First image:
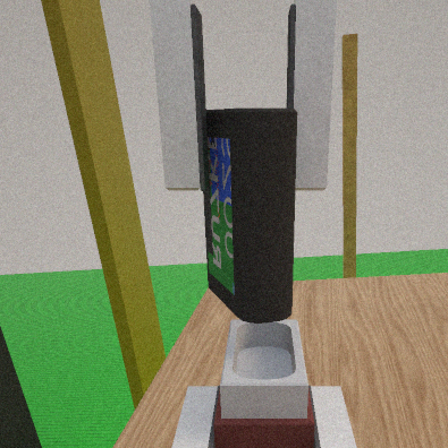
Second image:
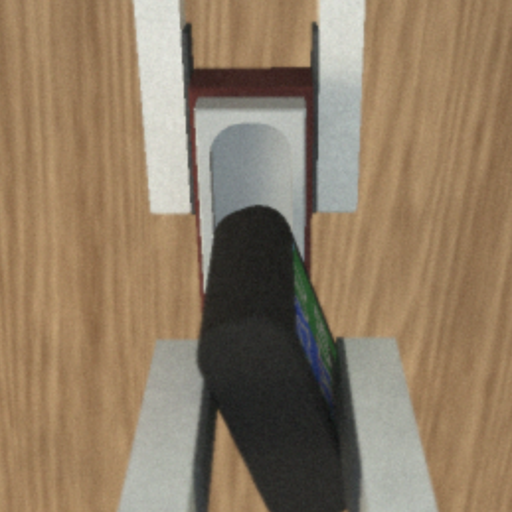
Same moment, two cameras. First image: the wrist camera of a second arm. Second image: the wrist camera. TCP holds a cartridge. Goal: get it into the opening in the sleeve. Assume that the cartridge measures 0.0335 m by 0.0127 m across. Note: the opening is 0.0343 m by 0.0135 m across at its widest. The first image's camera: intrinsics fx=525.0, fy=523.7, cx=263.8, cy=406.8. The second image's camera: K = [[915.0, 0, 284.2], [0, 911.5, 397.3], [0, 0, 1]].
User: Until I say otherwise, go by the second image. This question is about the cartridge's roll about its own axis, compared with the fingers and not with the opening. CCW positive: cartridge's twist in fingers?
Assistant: +20.2°
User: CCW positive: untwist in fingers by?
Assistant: -20.2°
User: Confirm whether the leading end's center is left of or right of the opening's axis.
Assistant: right
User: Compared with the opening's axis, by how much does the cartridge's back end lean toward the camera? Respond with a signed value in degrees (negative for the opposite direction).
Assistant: 0.0
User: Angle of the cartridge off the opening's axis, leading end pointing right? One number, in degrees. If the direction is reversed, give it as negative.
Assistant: 0.0
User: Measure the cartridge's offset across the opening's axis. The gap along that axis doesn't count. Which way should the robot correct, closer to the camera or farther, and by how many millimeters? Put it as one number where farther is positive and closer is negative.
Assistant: -9.6 mm
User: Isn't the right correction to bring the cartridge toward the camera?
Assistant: Yes
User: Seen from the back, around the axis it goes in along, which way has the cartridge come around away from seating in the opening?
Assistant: Counterclockwise
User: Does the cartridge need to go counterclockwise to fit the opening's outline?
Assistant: No
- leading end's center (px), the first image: (247, 300)
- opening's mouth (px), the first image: (264, 347)
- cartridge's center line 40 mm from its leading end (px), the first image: (244, 109)
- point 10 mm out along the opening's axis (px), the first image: (264, 305)
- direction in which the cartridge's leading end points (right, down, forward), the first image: [0.00, 0.88, 0.48]
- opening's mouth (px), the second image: (252, 225)
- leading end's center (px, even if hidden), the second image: (277, 297)
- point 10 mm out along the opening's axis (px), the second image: (251, 248)
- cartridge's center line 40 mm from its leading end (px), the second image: (279, 431)
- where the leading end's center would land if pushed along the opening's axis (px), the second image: (277, 278)
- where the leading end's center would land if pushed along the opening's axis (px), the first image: (247, 332)
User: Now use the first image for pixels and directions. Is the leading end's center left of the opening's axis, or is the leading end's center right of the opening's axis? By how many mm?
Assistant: left, 3.9 mm
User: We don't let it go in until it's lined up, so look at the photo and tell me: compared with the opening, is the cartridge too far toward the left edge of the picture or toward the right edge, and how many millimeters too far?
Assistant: Toward the left edge, 3.9 mm
